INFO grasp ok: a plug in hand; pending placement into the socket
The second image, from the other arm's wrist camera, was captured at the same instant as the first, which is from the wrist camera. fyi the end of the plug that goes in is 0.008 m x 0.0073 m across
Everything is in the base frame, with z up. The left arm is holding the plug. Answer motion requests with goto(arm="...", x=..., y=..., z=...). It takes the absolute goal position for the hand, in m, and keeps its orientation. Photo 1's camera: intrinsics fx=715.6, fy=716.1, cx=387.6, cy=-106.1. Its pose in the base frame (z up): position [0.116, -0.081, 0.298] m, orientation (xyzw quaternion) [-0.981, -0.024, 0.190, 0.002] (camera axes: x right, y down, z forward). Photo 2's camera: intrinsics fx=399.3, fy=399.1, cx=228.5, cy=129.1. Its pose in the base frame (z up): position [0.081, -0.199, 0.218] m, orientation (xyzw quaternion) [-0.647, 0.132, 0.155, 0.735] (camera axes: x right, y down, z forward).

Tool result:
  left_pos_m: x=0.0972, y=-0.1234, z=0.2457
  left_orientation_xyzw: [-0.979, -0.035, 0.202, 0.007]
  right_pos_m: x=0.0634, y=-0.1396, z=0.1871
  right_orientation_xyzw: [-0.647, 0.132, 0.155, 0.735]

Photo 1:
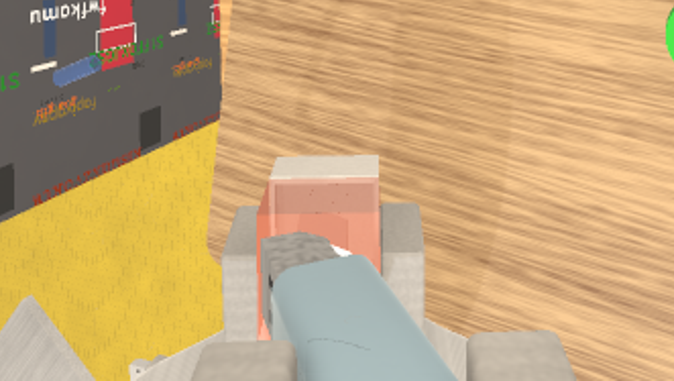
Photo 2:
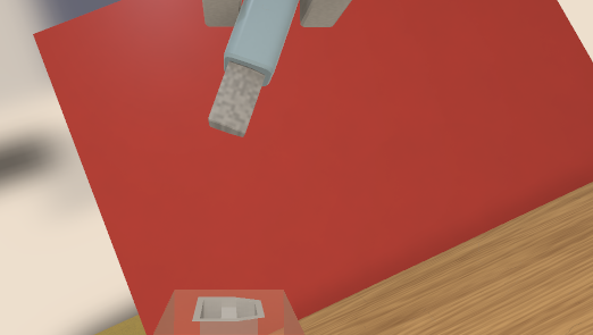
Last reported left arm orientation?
[-0.979, -0.035, 0.202, 0.007]
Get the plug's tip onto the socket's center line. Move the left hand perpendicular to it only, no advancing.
goto(arm="left", x=0.0985, y=-0.1394, z=0.2451)
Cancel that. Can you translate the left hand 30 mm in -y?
goto(arm="left", x=0.0972, y=-0.1534, z=0.2457)
